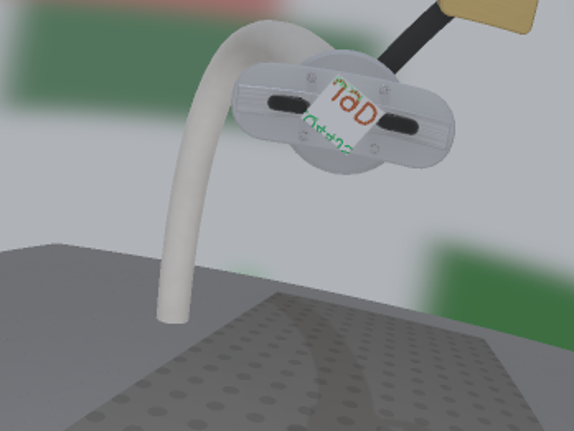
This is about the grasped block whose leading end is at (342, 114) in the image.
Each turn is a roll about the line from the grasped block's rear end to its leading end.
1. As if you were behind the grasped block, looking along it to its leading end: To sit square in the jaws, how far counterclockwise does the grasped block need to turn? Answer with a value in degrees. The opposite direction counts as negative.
-31
